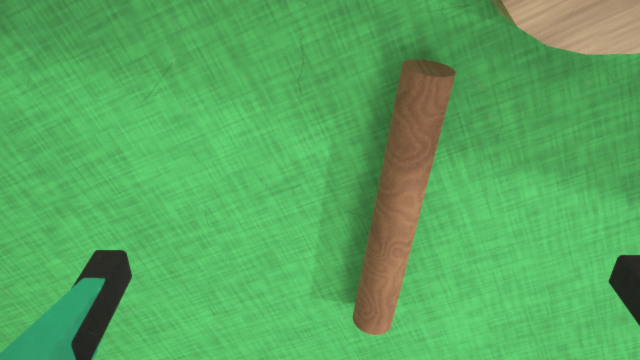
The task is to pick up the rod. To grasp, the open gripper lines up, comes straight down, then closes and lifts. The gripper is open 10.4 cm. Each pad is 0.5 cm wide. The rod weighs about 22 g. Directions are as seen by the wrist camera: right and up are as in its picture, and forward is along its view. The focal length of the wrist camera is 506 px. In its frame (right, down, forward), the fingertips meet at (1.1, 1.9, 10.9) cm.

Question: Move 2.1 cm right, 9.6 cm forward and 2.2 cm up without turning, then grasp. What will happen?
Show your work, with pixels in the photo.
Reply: Open fingertips: (270, 169) and (526, 171)
Their height above the table: 0.8 cm
Way in: clear.
The fingers overlap it by 1.1 cm from their tips.
Width at the pads: 1.9 cm
Once gripped, the pads press on it head-on.
Weight: about 22 g
Center of mass: (396, 212), 2.0 cm horizontally from the middle of where it's gripped
The pads can hold that.
Answer: It's held firmly, and lifts cleanly.
